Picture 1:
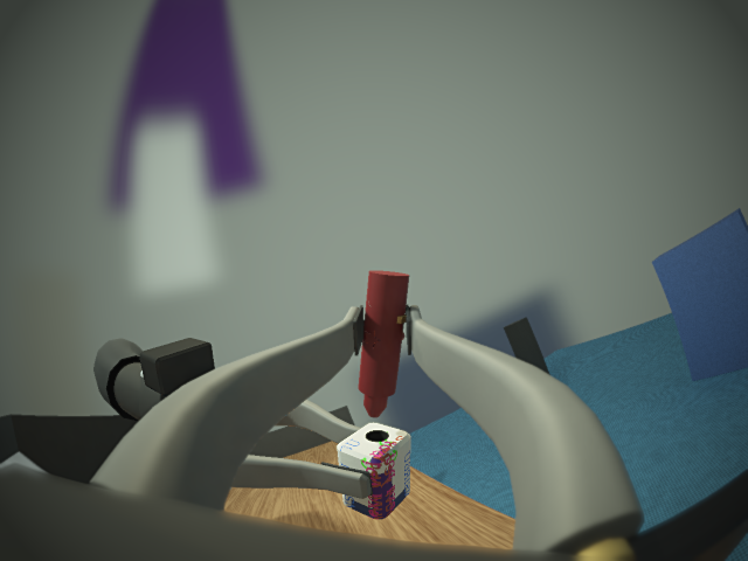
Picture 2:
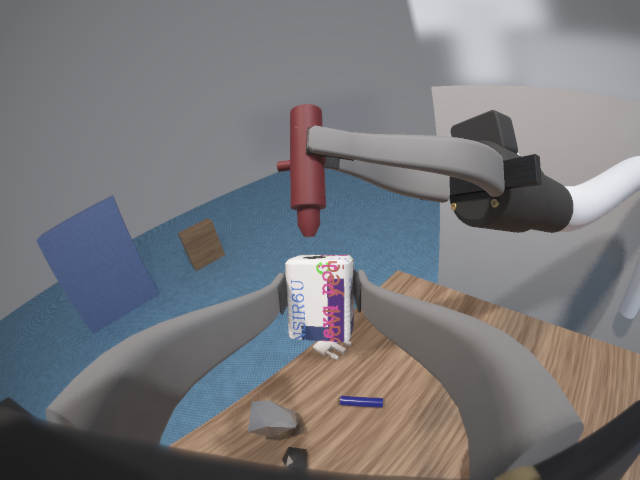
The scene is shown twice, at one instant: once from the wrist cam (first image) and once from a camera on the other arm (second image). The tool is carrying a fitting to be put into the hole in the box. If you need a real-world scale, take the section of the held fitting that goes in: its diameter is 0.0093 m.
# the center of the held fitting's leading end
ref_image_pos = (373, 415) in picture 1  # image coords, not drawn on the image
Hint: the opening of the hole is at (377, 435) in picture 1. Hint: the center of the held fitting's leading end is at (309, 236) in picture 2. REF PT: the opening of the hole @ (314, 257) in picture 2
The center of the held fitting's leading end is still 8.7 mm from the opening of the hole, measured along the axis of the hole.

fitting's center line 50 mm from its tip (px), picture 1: (387, 292)
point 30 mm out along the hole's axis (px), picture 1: (374, 367)
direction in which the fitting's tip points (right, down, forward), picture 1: [-0.09, 0.99, 0.11]
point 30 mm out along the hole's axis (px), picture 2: (312, 184)
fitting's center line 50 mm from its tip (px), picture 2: (306, 125)
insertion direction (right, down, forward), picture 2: [0.03, 1.00, 0.04]
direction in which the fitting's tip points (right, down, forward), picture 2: [0.03, 0.99, -0.11]
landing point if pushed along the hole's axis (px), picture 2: (309, 258)
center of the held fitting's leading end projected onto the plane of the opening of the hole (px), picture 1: (374, 433)
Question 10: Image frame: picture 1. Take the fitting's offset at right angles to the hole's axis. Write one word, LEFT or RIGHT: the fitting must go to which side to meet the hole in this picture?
RIGHT
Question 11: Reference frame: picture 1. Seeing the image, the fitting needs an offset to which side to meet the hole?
The right
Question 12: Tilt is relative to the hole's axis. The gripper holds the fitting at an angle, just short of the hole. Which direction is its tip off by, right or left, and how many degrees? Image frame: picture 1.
Left, 7.7 degrees
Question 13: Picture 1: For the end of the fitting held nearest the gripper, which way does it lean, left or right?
right
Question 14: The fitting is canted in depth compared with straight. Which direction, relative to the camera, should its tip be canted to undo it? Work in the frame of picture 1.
Toward the camera
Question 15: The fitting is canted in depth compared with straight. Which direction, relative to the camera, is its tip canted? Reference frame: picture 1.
Away from the camera
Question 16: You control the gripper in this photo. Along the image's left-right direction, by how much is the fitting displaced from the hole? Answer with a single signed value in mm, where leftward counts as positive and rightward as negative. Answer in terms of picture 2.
+2 mm
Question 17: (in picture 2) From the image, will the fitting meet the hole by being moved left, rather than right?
No
